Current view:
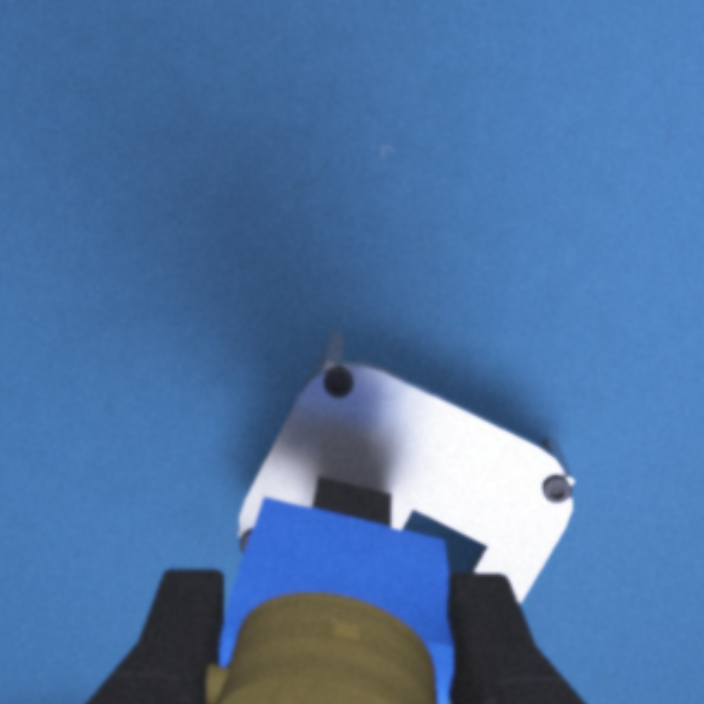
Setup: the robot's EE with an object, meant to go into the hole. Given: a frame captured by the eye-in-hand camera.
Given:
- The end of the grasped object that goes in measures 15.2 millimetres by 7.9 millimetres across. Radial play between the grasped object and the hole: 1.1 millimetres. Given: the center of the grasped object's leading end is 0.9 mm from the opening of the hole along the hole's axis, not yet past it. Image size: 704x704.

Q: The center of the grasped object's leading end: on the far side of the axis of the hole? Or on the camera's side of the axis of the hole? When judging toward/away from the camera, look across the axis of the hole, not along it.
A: camera's side

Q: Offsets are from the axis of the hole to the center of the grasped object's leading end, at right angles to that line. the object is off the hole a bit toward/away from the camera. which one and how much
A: toward, 10.0 mm

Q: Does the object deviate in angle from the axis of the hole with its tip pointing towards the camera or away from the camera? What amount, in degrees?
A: away, 6.6 degrees

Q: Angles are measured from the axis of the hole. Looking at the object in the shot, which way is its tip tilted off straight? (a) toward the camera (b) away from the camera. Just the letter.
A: b

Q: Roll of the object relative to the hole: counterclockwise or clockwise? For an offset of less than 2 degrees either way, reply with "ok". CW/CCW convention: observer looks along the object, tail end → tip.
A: counterclockwise

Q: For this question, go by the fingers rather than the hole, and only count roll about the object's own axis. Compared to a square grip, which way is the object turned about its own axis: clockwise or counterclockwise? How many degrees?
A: clockwise, 11.7 degrees

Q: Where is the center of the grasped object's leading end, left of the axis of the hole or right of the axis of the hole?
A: left
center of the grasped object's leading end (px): [351, 502]
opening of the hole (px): [440, 547]
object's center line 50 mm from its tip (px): [336, 643]
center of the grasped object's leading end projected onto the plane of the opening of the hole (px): [351, 500]
